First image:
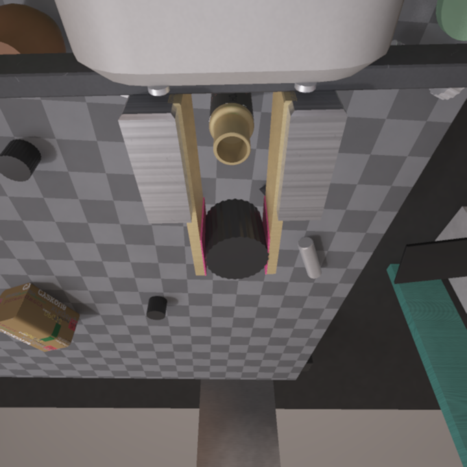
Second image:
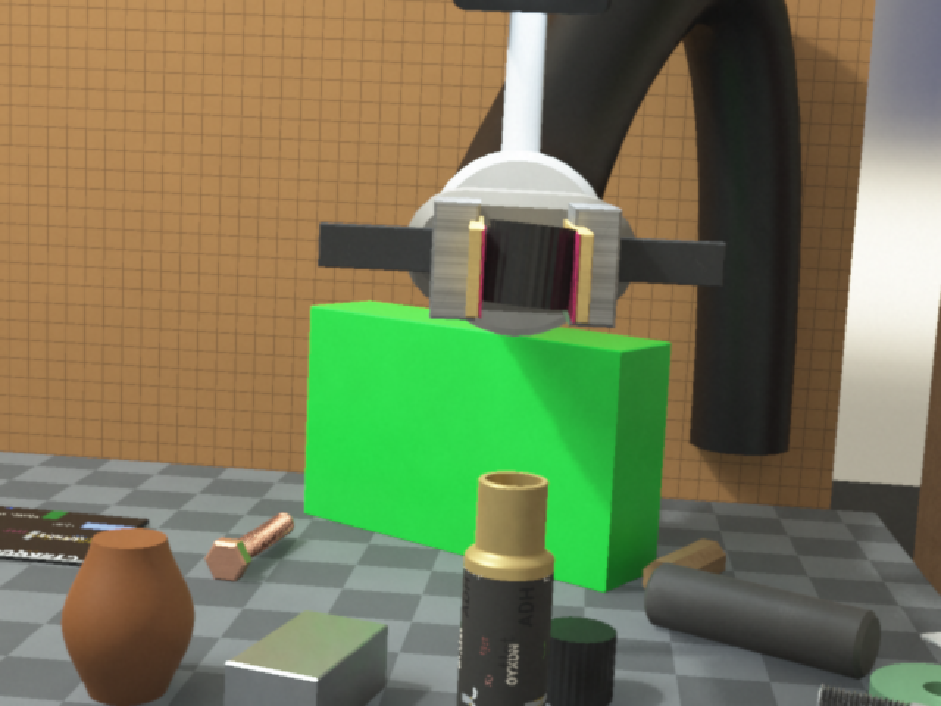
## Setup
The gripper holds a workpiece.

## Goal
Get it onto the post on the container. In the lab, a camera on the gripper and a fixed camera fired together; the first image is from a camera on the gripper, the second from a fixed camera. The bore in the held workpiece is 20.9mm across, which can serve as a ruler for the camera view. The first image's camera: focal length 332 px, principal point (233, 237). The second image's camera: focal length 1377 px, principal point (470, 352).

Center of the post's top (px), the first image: (232, 149)
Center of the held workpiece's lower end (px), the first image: (232, 221)
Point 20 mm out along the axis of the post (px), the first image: (232, 173)
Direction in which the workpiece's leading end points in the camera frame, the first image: [-0.08, -0.70, 0.71]
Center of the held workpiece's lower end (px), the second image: (523, 305)
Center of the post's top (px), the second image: (513, 479)
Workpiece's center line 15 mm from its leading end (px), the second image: (530, 251)
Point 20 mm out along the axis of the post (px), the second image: (517, 410)
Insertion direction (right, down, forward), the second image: [-0.05, 0.99, 0.15]
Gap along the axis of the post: 50.0 mm
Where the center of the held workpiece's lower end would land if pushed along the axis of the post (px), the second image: (513, 481)
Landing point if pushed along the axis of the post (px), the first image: (231, 154)
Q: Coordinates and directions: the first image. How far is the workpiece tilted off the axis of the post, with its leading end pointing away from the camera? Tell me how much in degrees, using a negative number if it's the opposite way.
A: 4
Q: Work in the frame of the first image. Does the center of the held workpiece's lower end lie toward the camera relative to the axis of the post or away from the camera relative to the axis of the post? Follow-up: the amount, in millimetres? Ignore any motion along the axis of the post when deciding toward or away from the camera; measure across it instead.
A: Away, 2.6 mm
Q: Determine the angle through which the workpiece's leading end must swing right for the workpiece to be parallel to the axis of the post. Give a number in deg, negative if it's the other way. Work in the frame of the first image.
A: 4
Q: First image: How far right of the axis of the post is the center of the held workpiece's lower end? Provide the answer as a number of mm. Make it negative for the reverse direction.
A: -0.1
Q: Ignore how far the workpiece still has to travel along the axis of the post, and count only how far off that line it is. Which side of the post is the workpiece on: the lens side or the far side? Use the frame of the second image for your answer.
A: the lens side
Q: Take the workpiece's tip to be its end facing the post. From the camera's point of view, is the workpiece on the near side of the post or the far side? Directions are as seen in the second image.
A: The near side.
